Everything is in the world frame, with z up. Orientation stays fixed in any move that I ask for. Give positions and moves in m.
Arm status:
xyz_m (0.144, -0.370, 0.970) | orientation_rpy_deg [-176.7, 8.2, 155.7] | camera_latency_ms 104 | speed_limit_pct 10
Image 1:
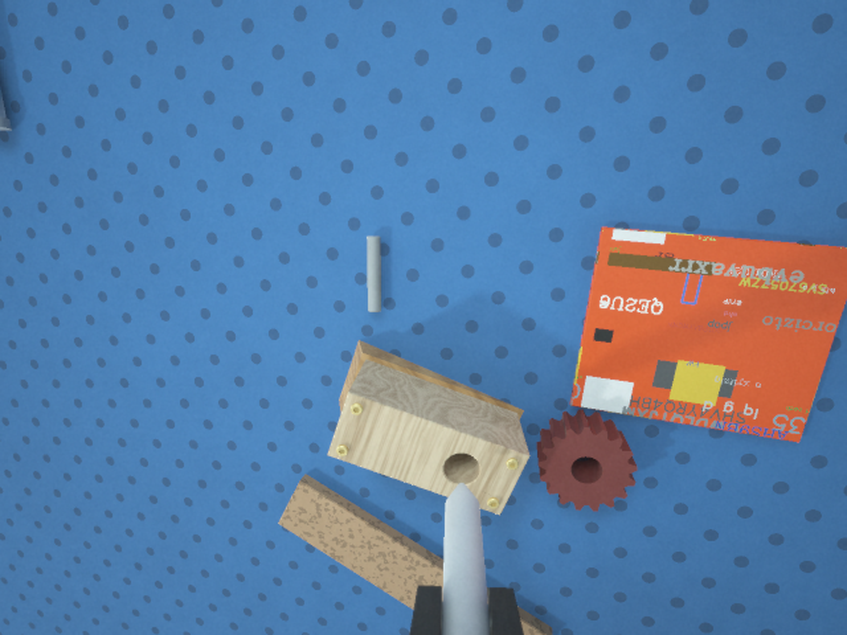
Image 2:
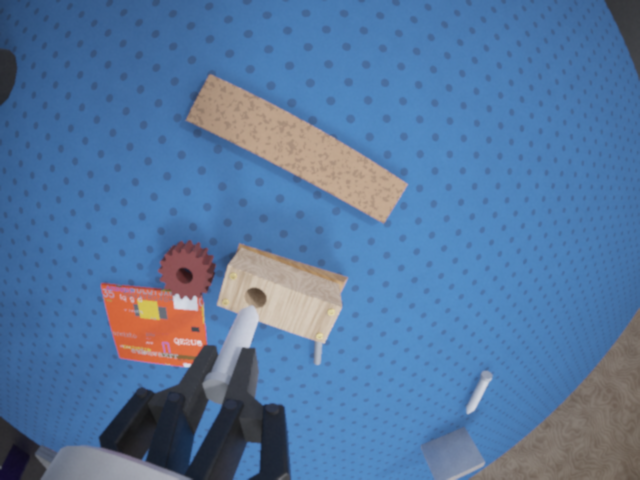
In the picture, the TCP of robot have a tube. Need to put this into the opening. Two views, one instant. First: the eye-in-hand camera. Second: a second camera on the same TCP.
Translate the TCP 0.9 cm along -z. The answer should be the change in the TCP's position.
(0.000, 0.000, -0.009)

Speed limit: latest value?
10%
